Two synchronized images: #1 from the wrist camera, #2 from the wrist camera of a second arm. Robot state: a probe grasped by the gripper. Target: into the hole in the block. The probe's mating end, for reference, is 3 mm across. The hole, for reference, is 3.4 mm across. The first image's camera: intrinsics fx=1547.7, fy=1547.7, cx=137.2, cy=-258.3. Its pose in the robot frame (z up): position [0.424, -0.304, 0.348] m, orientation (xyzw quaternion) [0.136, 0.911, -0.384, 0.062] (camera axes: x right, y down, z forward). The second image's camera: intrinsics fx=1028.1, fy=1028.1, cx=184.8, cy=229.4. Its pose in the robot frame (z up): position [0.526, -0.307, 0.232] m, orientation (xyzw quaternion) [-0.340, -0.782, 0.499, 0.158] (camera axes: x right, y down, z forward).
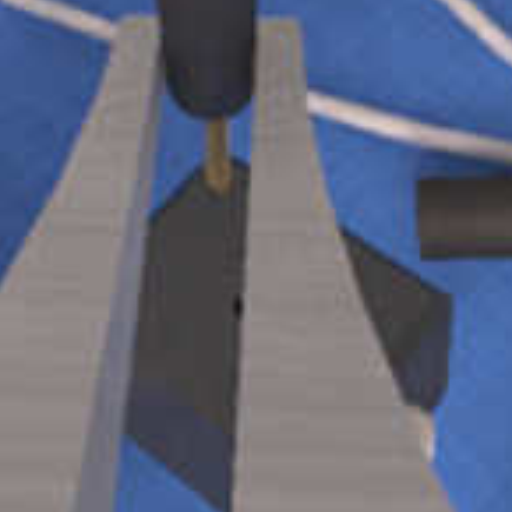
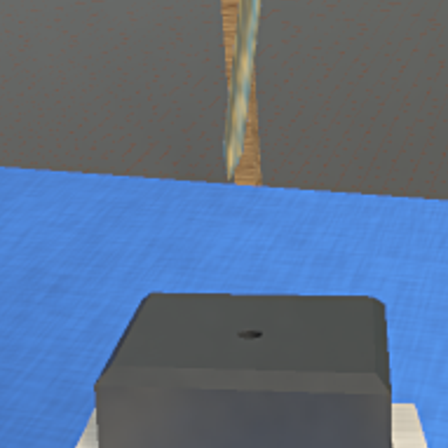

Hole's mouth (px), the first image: (247,305)
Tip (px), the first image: (221,192)
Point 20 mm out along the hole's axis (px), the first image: (241,217)
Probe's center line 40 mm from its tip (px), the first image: (209,43)
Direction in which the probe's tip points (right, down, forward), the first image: [0.07, 0.62, 0.78]
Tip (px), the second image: (229,179)
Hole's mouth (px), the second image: (249,333)
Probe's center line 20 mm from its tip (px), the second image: (245,44)
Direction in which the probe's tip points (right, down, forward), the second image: [-0.09, 0.88, 0.46]
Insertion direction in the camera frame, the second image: [0.04, 0.96, 0.29]
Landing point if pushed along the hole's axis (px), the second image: (234,335)
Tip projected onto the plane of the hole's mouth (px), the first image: (229,300)

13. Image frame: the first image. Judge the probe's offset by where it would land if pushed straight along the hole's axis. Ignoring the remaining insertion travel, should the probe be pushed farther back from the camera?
No.

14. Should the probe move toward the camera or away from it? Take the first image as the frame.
toward

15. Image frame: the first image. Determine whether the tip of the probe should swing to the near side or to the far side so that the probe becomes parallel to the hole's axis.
Near side

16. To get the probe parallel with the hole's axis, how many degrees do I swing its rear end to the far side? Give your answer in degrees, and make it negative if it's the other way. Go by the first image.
13

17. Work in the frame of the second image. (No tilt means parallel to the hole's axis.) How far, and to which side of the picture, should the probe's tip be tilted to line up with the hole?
8° to the right

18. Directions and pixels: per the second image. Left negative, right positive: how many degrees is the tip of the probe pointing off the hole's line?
-8°
